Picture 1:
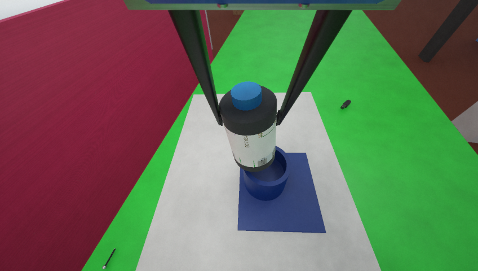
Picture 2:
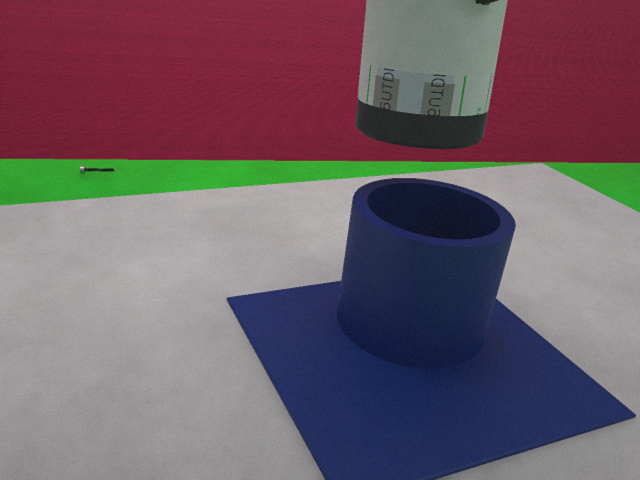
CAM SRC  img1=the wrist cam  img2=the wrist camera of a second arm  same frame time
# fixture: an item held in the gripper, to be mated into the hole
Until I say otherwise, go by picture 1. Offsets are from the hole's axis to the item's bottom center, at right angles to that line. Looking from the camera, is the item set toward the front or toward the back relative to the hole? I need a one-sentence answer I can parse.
It is set toward the front.

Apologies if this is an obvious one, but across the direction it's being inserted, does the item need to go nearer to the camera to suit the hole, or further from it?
further

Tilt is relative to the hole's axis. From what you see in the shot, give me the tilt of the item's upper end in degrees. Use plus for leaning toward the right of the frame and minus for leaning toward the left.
-5°

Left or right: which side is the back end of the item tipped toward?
Left

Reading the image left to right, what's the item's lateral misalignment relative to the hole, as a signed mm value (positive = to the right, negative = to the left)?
-19 mm

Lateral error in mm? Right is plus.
-19 mm

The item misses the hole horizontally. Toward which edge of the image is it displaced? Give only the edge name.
left
